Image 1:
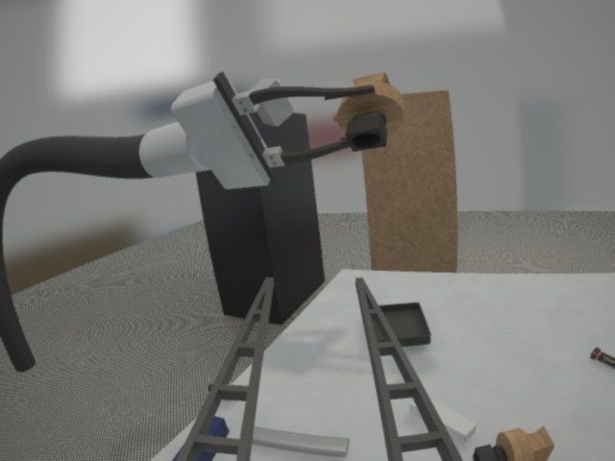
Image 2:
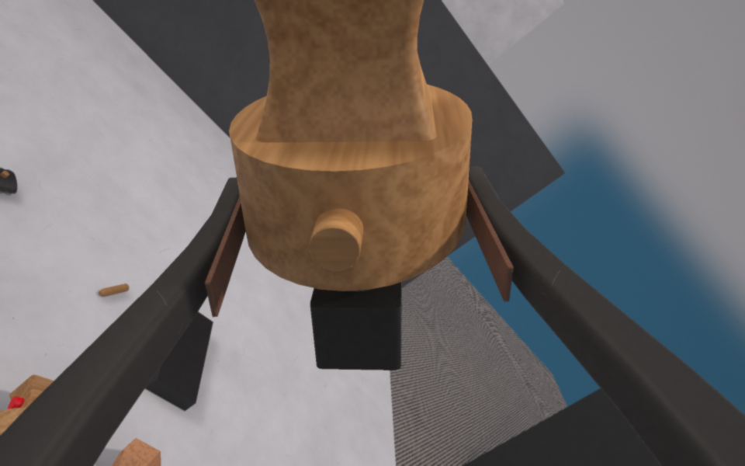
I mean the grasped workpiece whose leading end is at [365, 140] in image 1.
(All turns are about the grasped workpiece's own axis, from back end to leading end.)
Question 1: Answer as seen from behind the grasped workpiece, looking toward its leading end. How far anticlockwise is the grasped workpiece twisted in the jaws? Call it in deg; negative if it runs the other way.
-5.9
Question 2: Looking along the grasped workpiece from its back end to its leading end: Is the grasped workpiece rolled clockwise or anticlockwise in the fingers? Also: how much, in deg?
5.9° clockwise
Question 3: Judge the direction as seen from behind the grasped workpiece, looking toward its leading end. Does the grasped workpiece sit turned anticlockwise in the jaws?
No
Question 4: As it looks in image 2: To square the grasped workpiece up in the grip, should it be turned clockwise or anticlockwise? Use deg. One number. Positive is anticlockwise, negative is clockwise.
5.9
